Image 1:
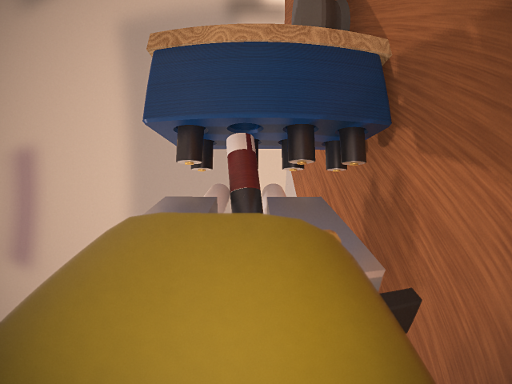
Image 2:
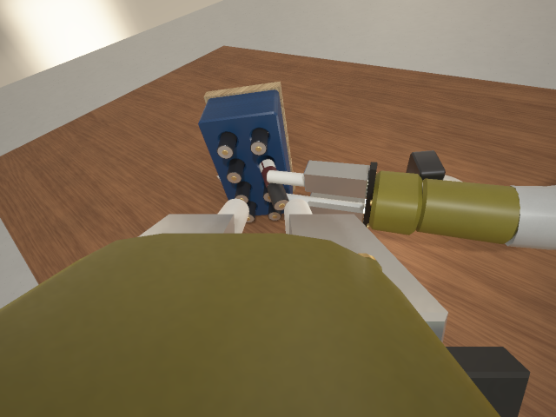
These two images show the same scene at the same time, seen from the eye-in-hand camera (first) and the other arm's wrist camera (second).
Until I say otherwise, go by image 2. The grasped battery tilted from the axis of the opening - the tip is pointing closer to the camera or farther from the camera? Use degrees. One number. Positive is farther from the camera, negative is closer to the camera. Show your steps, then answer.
Tip at (266, 165)
50 mm back along its center line: (277, 195)
If it were straight, that would be at (264, 194)
The difference has a component of 1.2 px farther from the camera
At about 0.66 px/mm, that's 1.2 / 0.66 = 1.8 mm
Its rear end leans asin(1.8 / 50) = 2° that way, so its tip points closer to the camera
=> -2
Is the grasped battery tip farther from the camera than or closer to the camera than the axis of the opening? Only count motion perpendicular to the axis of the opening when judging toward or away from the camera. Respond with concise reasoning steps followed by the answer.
Image 2: tip at (266, 165), opening at (265, 163)
Image 1: tip at (240, 139), opening at (245, 128)
Let g be the gap along the axis, d the offset away from image 2's camera, and s the offset to the right in image 2
s ≈ 1.0 mm
In image 2 it looks 2.3 mm out along the axis: 0.62 g + 0.79 d = 2.3
In image 1 it looks 7.4 mm out along the axis: 0.96 g + 0.06 d - 0.29 s = 7.4
Solving: g = 8.2 mm, d = -3.5 mm
=> Closer
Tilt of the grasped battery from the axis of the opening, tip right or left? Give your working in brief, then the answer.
Tip at (266, 165)
50 mm back along its center line: (277, 195)
If it were straight, that would be at (264, 194)
The difference has a component of 14.0 px right
At about 0.92 px/mm, that's 14.0 / 0.92 = 15.2 mm
Its rear end leans asin(15.2 / 50) = 18° that way, so its tip points left
=> Left
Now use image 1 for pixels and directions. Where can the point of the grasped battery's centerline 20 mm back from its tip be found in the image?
(242, 167)
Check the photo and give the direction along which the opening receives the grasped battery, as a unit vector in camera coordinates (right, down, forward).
[0.00, -1.00, 0.03]
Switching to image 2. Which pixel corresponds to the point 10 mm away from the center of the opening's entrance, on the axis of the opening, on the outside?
(265, 168)
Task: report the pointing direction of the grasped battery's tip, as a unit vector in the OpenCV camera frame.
[-0.27, -0.75, 0.60]
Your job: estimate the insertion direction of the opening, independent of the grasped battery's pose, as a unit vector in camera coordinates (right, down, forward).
[0.03, -0.73, 0.68]
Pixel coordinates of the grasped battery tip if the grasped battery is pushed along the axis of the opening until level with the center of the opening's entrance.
(266, 160)
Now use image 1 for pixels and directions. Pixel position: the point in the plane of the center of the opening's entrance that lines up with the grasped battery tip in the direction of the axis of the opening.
(240, 127)
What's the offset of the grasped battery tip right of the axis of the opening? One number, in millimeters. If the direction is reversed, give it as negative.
-3.3
